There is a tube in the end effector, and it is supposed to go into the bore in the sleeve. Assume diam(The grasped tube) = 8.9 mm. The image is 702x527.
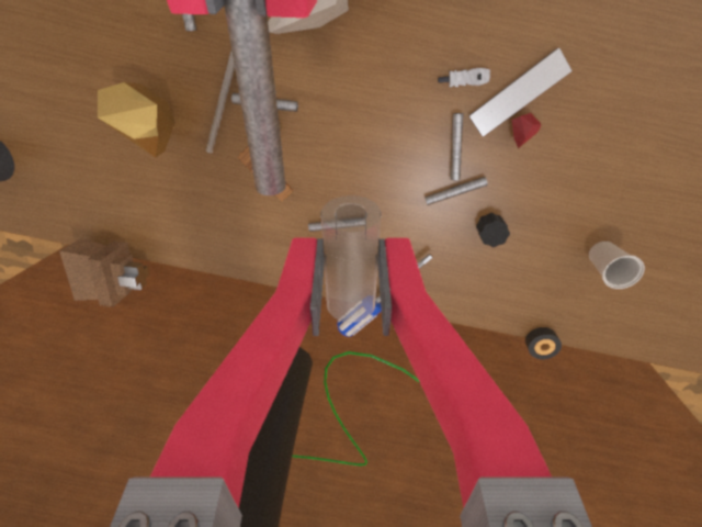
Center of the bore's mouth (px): [350, 212]
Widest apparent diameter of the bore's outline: 31 px
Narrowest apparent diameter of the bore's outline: 19 px
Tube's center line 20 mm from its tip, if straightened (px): [260, 121]
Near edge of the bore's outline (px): [352, 222]
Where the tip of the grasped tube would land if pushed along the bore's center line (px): [276, 218]
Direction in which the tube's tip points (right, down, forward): [-0.02, 0.71, 0.70]
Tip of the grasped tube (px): [270, 186]

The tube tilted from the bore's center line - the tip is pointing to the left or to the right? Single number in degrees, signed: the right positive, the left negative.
-1
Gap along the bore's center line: 11.8 mm
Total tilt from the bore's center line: 1°
